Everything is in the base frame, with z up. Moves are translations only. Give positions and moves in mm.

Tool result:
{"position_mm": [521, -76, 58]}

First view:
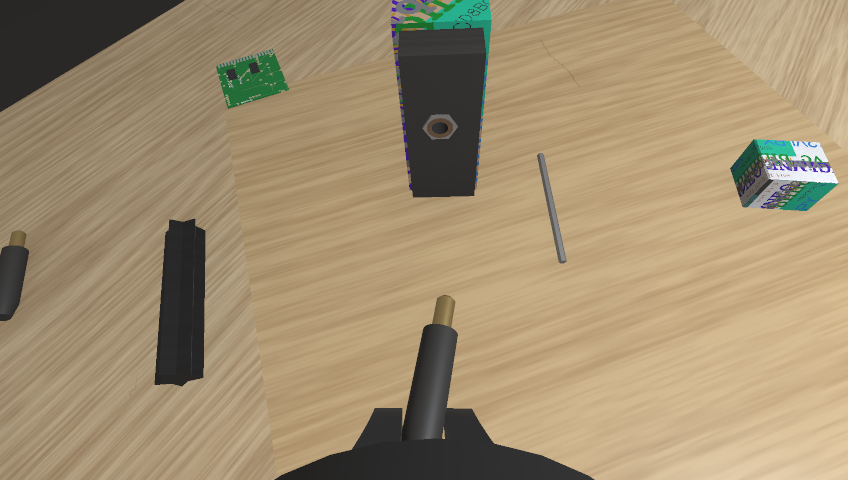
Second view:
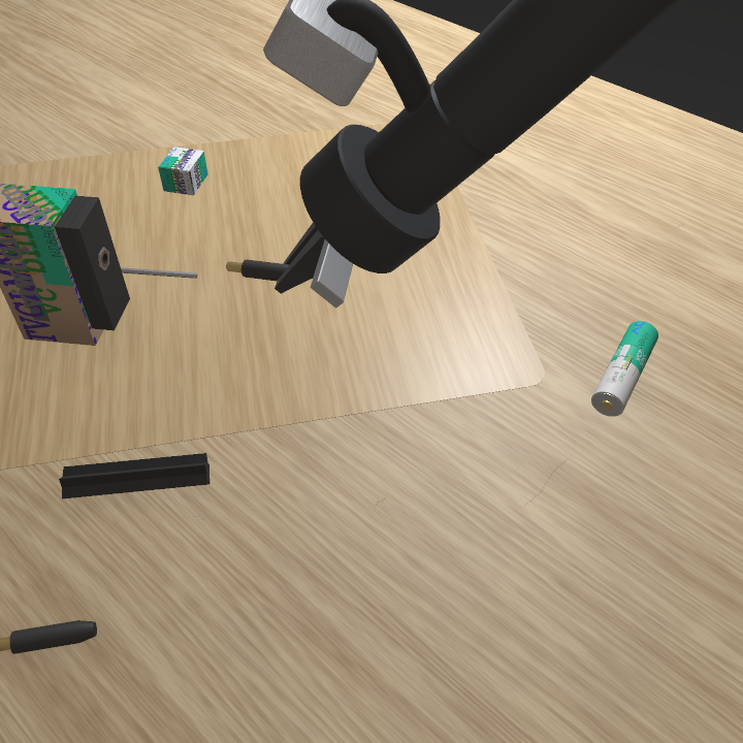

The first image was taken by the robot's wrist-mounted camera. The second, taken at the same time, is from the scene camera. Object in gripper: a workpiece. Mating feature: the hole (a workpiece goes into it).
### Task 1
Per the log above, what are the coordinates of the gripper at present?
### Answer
[521, -76, 58]
